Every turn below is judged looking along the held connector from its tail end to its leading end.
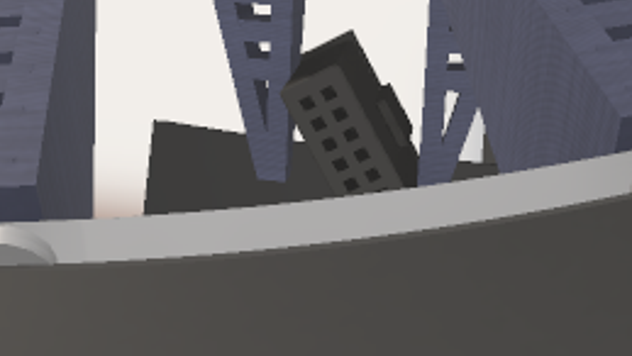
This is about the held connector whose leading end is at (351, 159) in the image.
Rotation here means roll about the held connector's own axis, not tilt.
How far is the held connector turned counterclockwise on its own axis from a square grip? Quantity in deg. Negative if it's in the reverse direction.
-30.2
